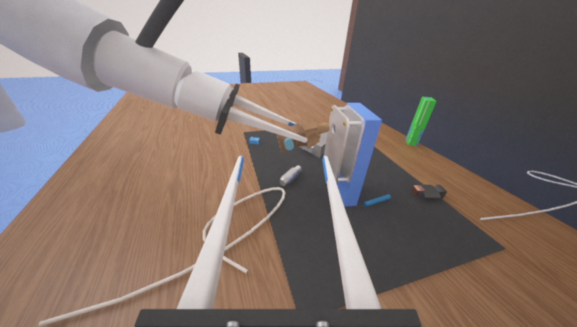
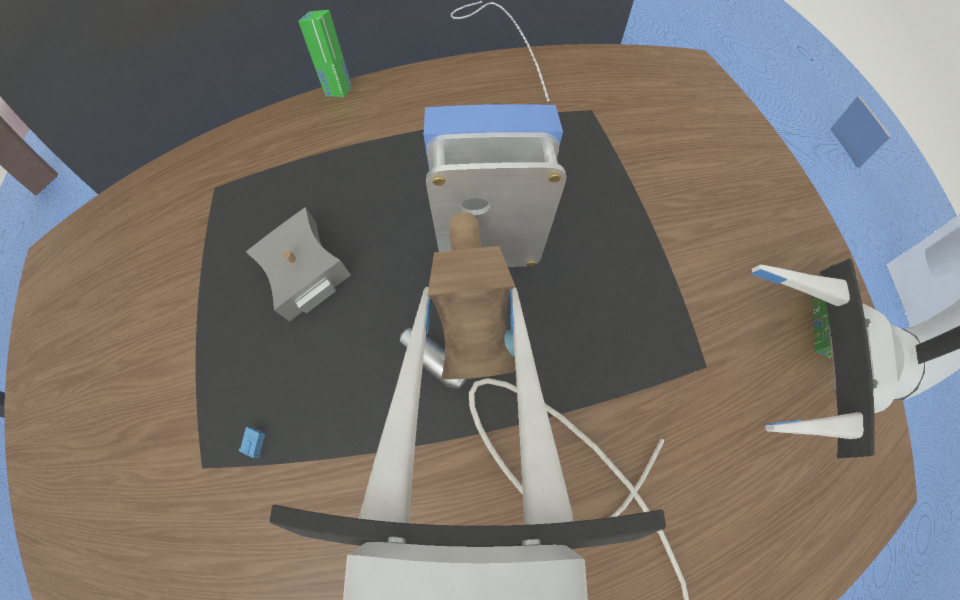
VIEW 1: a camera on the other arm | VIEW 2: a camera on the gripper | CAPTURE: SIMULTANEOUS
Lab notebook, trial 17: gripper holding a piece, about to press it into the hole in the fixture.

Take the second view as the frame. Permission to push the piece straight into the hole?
No. Tilt the piece's back end 3.6° left and 14.5° towards the camera, pivoting on its tip. Shift the piece 5.7 mm right and 0.6 mm away from the camera. Then slide it straight in.
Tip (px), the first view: [328, 126]
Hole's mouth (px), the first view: [333, 128]
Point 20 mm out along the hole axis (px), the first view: [318, 129]
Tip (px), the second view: [462, 216]
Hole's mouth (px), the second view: [475, 207]
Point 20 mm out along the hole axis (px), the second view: [477, 245]
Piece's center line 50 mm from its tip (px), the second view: [475, 330]
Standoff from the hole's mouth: 5.1 mm
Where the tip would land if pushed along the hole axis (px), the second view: [462, 206]
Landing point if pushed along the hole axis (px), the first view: [332, 126]
